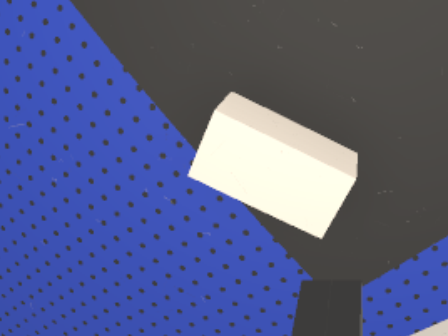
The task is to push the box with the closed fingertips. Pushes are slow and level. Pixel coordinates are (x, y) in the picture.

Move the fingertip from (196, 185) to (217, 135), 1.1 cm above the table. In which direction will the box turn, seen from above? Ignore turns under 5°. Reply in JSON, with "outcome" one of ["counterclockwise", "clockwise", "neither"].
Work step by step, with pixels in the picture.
In the picture, it goes mostly up.
The center of mass is at (275, 163). Projected to the push's height, it's at (277, 158).
The push's line passes left of the center of mass.
Pushing up, left of the center of mass, turns it clockwise.
Answer: {"outcome": "clockwise"}
